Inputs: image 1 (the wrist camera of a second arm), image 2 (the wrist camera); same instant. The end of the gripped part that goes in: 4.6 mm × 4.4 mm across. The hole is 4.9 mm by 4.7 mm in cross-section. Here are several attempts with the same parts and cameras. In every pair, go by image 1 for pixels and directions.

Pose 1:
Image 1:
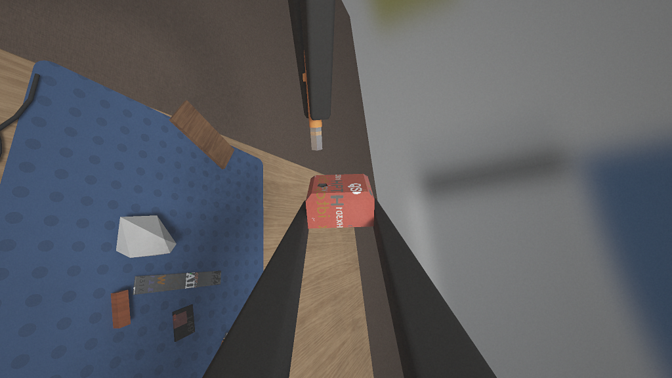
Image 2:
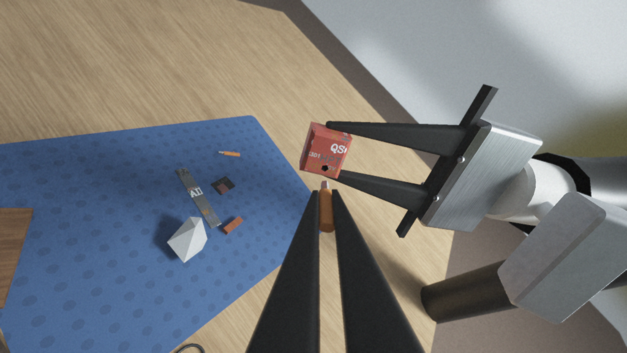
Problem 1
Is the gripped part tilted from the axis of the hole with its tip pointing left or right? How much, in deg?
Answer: 0°
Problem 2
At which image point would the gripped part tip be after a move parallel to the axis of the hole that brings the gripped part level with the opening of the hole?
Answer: (319,184)
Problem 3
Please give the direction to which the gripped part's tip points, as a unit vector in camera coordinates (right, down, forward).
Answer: [0.04, 0.93, 0.36]

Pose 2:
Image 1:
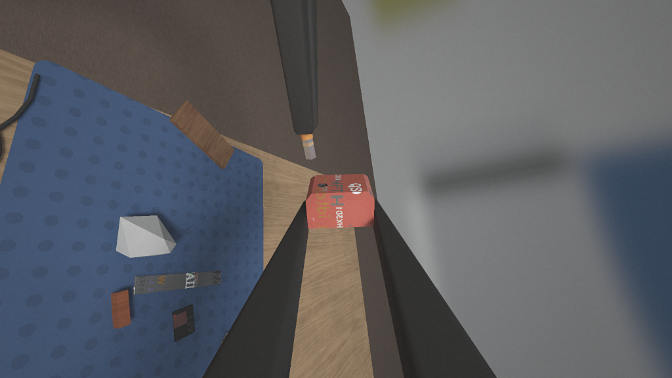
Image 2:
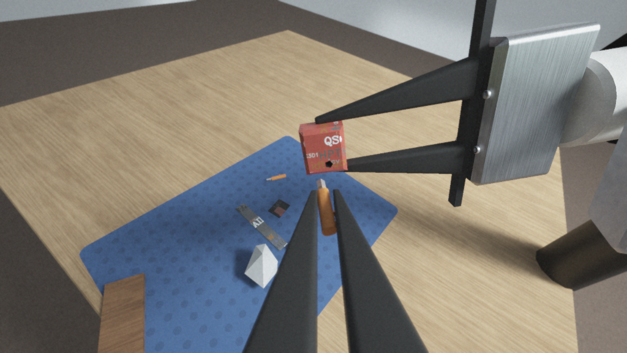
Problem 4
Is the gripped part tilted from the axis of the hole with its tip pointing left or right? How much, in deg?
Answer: right, 6°
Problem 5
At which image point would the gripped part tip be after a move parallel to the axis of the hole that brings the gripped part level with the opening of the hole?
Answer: (312,180)
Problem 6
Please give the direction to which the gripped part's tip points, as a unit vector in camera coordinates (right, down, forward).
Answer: [0.13, 0.86, 0.49]

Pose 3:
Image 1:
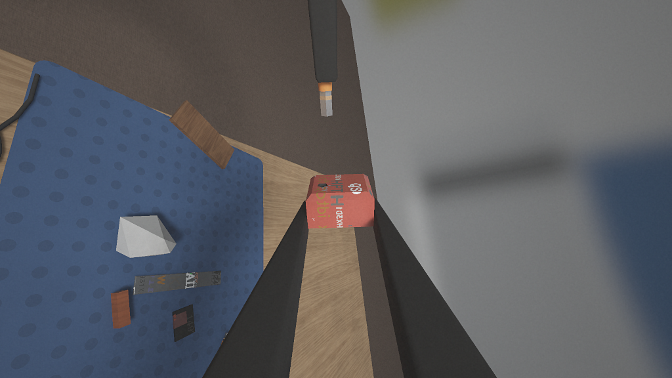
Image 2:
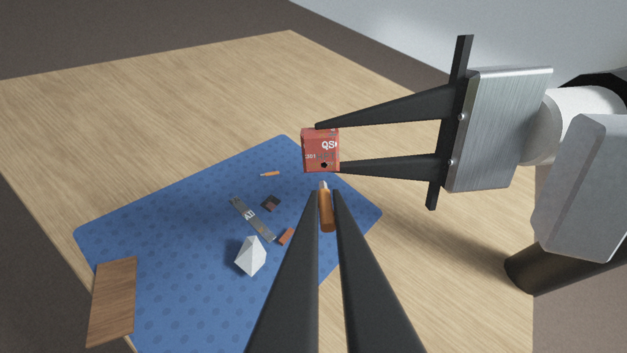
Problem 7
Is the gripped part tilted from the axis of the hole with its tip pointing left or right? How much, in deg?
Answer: 0°
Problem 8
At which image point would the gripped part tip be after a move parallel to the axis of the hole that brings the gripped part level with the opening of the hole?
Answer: (330,183)
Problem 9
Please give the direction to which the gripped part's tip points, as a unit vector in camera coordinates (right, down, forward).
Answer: [0.04, 0.88, 0.47]
